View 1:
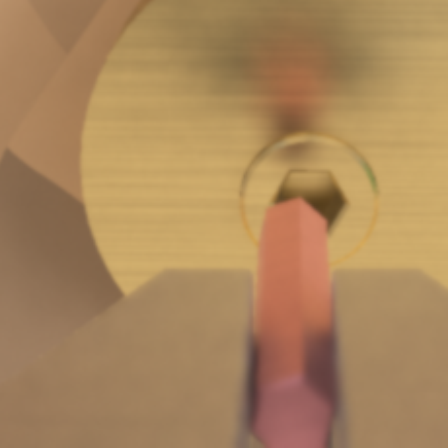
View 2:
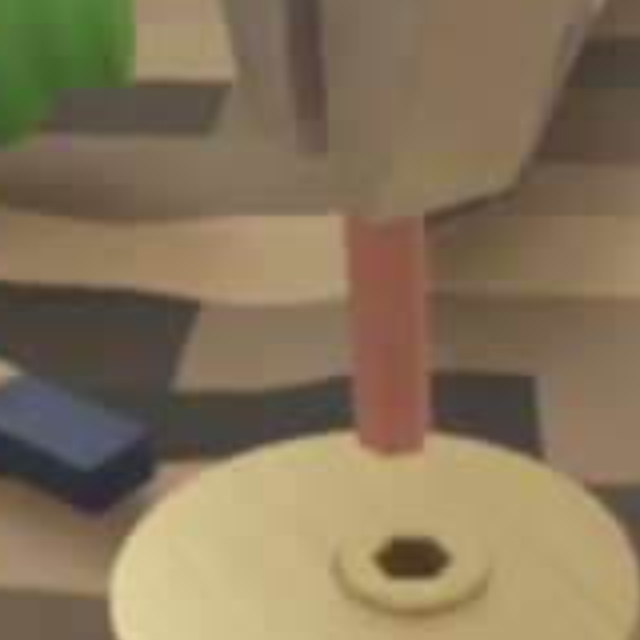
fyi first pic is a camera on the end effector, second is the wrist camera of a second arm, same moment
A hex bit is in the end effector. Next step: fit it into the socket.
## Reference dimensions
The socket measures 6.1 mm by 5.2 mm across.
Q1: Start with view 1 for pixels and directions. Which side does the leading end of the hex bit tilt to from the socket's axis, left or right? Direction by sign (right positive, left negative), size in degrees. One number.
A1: 0
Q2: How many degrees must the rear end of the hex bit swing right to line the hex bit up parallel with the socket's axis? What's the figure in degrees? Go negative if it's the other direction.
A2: 0
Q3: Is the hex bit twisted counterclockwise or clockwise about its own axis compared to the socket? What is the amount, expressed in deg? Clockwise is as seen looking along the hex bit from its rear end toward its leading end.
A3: counterclockwise, 18 deg
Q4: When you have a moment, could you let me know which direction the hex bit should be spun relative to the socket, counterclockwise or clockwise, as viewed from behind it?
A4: Clockwise
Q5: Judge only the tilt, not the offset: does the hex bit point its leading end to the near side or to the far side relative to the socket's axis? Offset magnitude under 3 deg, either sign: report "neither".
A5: neither
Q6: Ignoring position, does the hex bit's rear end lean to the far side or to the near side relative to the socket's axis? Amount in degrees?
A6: near side, 1 deg
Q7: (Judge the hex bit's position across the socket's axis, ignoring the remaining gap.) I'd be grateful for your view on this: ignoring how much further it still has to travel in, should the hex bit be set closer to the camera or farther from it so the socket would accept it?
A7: farther
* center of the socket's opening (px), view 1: (309, 204)
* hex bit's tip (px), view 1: (292, 229)
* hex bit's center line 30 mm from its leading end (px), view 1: (292, 414)
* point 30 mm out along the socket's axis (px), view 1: (314, 365)
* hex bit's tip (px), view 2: (393, 441)
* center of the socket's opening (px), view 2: (412, 555)
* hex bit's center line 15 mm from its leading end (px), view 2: (385, 241)
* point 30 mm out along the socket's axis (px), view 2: (403, 170)
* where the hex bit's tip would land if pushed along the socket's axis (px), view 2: (397, 574)
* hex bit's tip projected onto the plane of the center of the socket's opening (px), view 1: (292, 179)
